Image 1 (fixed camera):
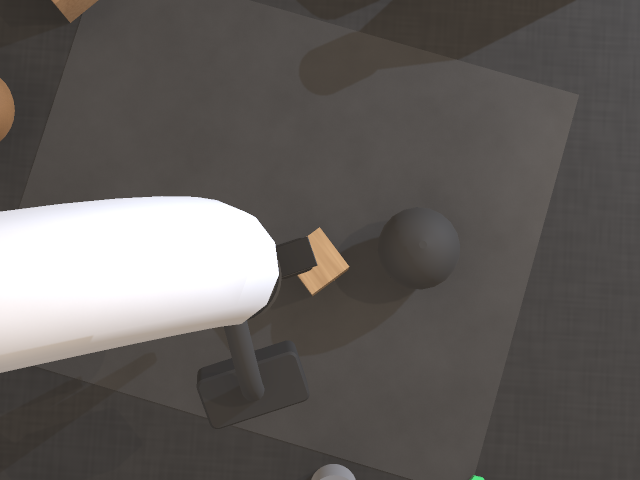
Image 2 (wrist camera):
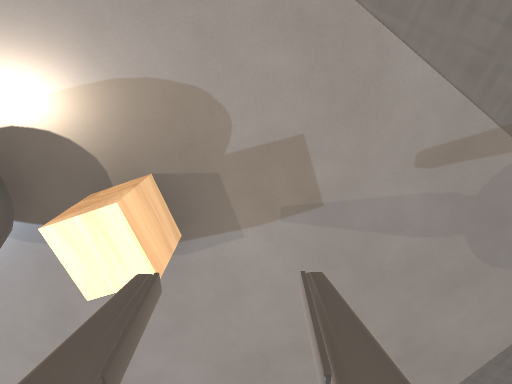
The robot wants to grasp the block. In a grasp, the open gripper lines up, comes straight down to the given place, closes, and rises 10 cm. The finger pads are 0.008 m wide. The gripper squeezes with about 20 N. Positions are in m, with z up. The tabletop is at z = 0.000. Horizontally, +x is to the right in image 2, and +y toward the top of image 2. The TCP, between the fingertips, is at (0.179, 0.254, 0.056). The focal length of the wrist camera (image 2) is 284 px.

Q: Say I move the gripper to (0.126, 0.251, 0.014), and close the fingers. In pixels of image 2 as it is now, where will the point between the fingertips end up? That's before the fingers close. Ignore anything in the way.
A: (129, 229)

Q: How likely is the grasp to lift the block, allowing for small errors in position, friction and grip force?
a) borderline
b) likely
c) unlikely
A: b

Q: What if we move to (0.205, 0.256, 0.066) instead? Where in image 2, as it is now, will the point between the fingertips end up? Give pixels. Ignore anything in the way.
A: (310, 294)

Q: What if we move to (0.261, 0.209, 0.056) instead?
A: (438, 373)

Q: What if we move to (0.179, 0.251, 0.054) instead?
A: (231, 282)

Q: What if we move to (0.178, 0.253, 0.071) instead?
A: (223, 314)

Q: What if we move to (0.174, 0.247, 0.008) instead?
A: (229, 232)

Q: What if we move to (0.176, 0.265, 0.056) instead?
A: (222, 254)

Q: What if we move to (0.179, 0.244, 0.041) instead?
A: (234, 276)
